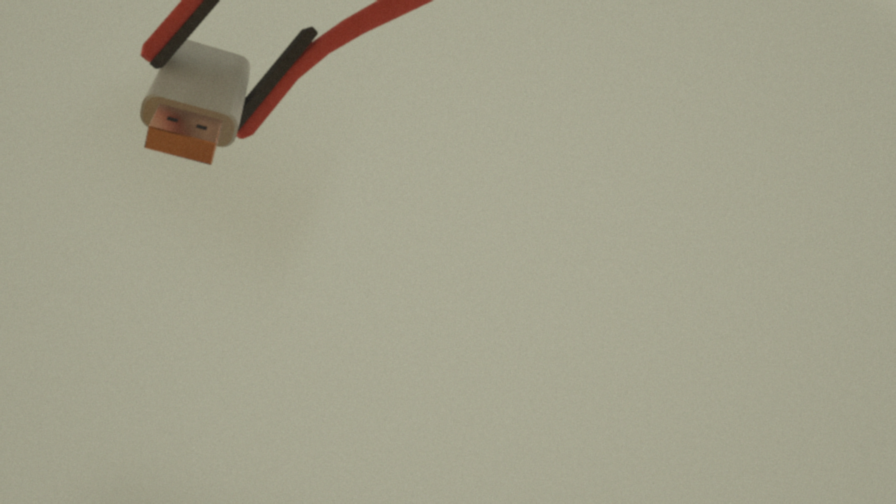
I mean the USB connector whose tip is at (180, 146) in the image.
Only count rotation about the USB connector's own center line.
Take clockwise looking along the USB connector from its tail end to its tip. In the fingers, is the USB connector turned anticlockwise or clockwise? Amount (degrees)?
Clockwise, 28°

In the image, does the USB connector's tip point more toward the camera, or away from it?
Toward

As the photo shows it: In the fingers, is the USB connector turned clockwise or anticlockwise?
Anticlockwise

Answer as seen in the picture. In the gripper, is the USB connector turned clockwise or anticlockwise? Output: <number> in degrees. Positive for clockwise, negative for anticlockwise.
-28

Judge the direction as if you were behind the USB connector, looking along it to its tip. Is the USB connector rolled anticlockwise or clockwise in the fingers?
Clockwise
